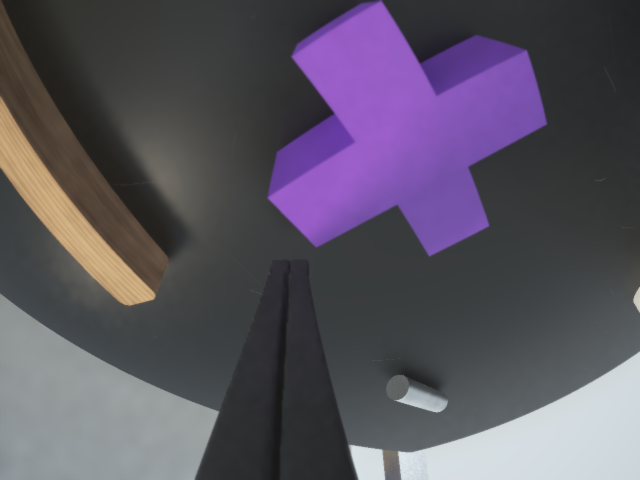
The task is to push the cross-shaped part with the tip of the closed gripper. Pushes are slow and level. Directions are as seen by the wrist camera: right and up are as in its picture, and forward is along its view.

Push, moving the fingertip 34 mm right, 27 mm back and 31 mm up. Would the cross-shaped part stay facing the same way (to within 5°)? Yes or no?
Yes

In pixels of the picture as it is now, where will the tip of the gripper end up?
(389, 188)
